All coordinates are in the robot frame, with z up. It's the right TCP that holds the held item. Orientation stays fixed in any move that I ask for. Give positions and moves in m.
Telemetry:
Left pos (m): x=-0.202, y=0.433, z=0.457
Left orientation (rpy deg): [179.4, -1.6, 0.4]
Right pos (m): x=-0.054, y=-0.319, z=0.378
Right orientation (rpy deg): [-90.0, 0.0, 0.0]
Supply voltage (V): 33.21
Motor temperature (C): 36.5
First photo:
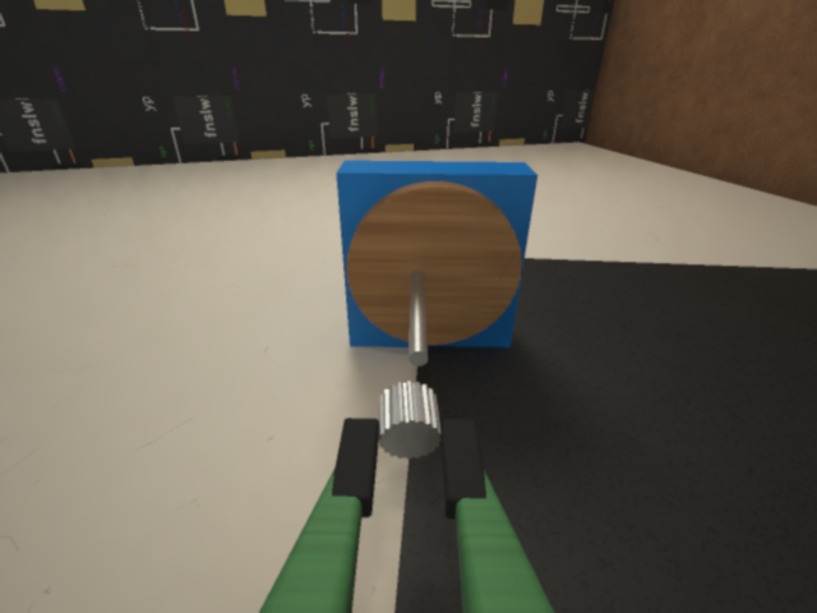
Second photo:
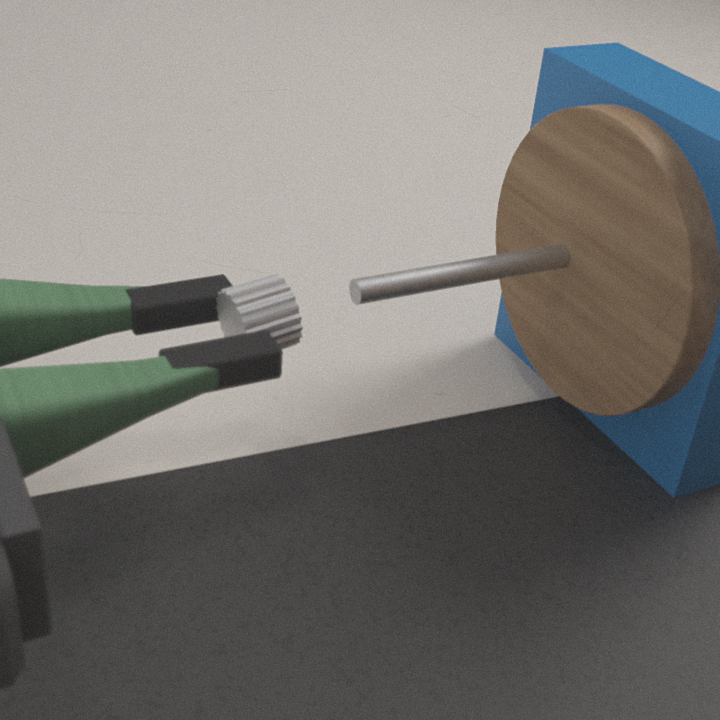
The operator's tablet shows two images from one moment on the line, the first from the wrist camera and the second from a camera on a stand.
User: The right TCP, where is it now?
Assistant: x=-0.054, y=-0.319, z=0.378
